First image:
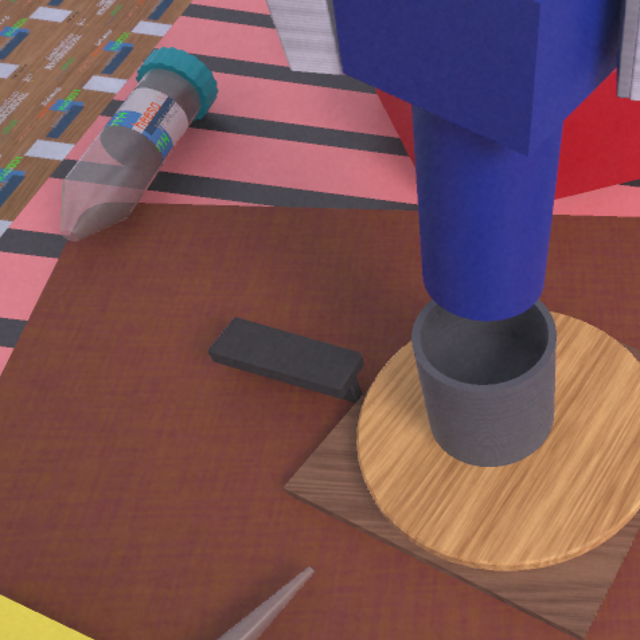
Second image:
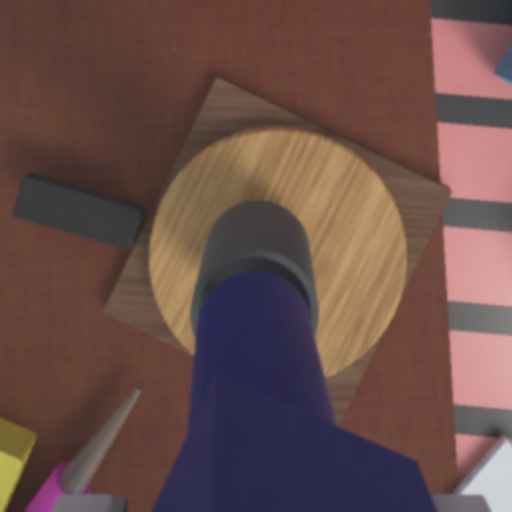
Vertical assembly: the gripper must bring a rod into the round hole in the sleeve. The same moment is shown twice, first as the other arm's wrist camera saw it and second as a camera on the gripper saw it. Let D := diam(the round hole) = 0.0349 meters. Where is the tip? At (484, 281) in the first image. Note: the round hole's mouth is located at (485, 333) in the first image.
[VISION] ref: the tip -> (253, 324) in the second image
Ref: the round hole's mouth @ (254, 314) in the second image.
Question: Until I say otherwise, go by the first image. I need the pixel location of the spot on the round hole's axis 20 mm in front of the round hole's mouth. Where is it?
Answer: (480, 284)

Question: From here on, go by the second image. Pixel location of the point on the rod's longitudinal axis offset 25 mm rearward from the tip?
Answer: (258, 384)

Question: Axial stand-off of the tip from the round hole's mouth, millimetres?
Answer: 15.0 mm

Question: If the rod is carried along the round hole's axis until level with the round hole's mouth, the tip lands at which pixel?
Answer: (254, 295)

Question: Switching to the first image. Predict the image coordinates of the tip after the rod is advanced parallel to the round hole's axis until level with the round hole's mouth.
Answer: (487, 318)

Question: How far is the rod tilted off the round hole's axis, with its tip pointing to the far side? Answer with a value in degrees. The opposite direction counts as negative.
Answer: 0

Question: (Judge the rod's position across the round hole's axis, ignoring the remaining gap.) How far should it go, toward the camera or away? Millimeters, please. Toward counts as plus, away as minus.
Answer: +5.6 mm

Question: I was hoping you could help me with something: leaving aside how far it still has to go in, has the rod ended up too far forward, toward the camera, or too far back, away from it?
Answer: back

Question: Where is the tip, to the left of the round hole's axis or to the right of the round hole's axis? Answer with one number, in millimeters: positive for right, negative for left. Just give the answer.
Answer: +1.0

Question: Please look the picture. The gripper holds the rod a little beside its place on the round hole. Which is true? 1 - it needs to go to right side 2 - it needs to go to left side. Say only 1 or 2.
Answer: 2

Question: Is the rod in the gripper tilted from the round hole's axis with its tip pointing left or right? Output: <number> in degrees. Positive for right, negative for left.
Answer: -4

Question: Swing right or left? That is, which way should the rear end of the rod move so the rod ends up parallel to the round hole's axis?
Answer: Left
